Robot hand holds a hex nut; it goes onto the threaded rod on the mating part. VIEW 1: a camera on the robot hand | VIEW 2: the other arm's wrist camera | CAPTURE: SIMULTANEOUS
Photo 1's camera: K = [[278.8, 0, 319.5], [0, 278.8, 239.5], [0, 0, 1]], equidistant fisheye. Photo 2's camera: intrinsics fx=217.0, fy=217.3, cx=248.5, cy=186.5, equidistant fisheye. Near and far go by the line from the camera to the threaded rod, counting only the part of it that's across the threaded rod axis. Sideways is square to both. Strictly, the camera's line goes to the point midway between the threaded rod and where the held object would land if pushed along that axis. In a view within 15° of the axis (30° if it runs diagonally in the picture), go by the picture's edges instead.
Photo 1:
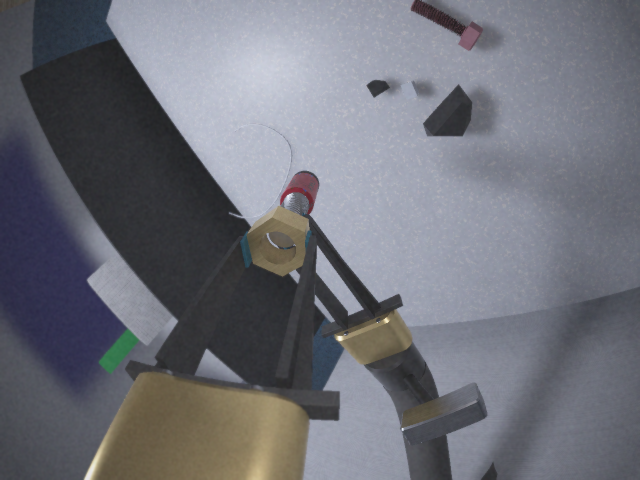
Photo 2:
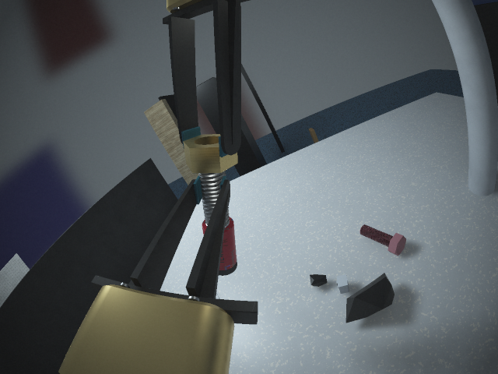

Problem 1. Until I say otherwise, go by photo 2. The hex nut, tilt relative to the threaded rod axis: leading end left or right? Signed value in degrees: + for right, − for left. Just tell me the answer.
0
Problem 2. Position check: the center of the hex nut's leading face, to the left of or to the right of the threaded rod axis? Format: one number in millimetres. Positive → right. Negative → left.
0
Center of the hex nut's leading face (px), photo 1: (283, 234)
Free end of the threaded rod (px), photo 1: (283, 234)
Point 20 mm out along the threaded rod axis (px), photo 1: (277, 248)
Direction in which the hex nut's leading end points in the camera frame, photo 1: [0.08, -0.47, 0.88]
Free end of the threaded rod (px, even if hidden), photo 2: (211, 164)
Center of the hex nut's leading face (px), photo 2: (211, 163)
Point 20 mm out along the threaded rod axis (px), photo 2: (209, 141)
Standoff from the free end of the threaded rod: 1 mm
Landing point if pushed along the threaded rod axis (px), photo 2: (211, 164)
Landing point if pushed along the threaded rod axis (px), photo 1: (283, 234)
